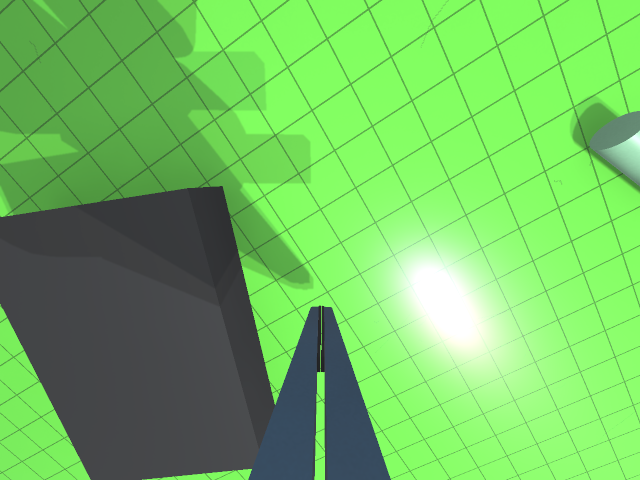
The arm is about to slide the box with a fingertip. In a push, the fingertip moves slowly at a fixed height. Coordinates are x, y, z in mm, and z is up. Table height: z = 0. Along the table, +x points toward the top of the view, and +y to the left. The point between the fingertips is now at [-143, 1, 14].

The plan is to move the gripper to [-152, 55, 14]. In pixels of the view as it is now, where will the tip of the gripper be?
[203, 329]

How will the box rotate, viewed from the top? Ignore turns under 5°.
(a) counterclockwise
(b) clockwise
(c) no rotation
c
